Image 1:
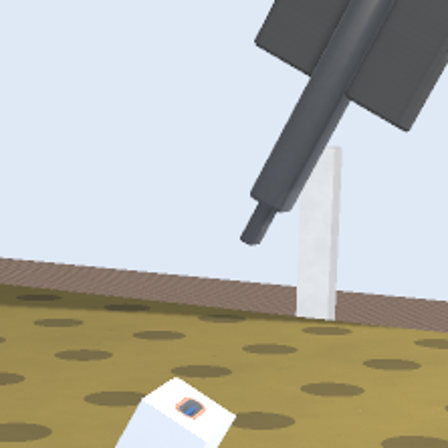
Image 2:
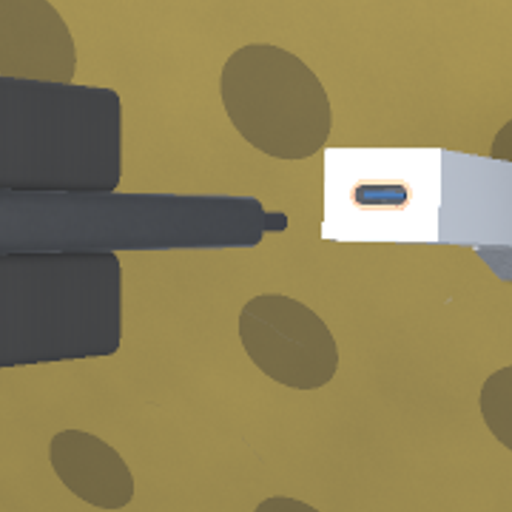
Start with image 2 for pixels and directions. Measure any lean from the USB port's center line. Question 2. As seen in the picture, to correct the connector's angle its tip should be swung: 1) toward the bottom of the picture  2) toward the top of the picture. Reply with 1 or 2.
1

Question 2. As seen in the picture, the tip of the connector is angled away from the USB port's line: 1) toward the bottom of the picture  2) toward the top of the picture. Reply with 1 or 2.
2

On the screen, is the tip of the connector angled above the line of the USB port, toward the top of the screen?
Yes

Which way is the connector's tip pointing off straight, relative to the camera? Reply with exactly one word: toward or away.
toward

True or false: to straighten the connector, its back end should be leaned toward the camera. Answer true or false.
true

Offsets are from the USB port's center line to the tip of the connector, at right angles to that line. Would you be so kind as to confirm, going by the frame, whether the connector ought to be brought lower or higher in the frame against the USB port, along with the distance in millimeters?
Higher, 4.9 mm

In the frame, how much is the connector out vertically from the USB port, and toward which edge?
4.9 mm, toward the bottom edge

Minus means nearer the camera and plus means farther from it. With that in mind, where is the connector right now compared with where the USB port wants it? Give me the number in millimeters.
-3.5 mm

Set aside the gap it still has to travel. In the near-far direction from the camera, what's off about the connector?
It's too near the camera.
